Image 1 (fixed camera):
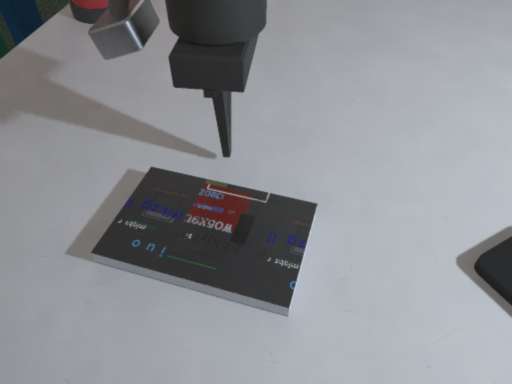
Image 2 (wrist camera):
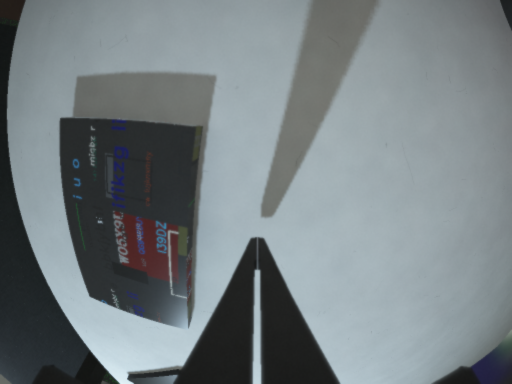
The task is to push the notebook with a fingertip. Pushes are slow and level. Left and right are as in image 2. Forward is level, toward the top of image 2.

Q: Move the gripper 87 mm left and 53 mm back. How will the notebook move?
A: It slides, and turns clockwise by about 25° (seen from above).

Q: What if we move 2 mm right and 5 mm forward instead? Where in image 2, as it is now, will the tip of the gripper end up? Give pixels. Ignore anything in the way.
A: (260, 234)
